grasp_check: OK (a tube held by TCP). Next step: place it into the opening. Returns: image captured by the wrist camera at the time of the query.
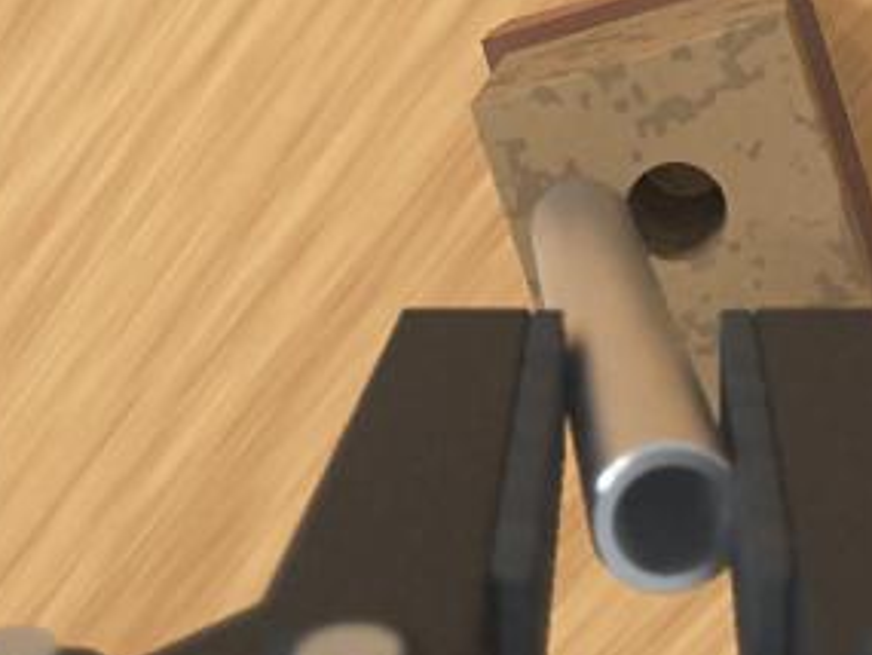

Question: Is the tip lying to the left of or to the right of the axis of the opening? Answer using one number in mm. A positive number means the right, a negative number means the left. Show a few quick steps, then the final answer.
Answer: Tip at (582, 227), opening at (676, 212)
Gap along the axis ≈ 7.0 mm
Pushed straight in, it lands at (588, 207)
Its miss has a component of 86.0 px to the left
Scale that way ≈ 10.65 px/mm
Offset = 86.0 / 10.65 = 8.1 mm
Answer: -8.1
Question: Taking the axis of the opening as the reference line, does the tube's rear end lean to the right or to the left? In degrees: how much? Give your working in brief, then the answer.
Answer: Tip at (582, 227)
50 mm back along its center line: (644, 437)
If it were straight, that would be at (512, 438)
The difference has a component of 128.3 px to the right
At about 15.63 px/mm, that's 128.3 / 15.63 = 8.2 mm
Its rear end leans asin(8.2 / 50) = 9° that way, so its tip points to the left
Answer: 9° right
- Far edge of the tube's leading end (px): (570, 276)
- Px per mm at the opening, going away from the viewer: 10.4
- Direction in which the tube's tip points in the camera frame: [-0.11, -0.12, 0.99]
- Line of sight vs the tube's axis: 16°
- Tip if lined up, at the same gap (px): (673, 232)
